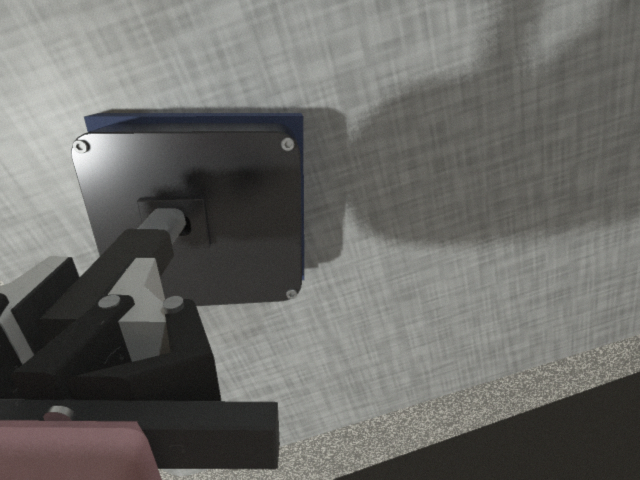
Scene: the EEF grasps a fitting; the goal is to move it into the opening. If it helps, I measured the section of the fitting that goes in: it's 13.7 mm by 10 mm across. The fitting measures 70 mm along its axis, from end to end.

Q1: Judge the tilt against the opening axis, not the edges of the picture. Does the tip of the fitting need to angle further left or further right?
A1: Further left
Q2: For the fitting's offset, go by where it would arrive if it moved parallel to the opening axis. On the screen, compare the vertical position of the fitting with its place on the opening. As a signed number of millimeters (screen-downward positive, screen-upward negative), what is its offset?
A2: -4 mm
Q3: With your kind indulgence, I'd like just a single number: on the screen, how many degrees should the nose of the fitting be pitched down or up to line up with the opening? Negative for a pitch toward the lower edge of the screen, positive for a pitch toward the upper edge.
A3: -5°
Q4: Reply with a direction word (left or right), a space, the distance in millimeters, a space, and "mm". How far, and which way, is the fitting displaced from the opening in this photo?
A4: left 1 mm
